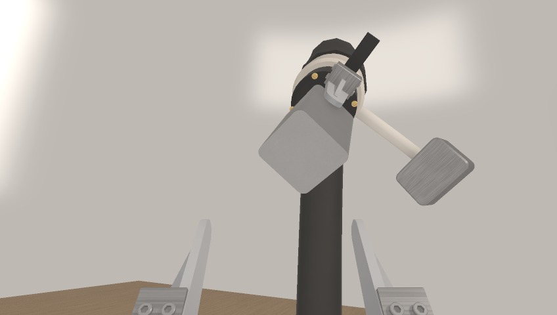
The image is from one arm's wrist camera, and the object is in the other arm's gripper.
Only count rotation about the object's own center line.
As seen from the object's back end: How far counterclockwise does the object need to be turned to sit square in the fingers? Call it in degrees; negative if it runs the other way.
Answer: -9
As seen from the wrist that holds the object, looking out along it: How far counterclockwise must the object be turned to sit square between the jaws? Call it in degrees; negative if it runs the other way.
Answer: -9
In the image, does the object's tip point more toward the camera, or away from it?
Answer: Toward
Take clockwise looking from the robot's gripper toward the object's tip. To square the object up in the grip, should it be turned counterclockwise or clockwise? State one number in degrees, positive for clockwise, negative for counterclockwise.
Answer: 9
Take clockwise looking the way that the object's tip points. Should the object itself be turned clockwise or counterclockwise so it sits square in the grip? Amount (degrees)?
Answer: 9 deg clockwise
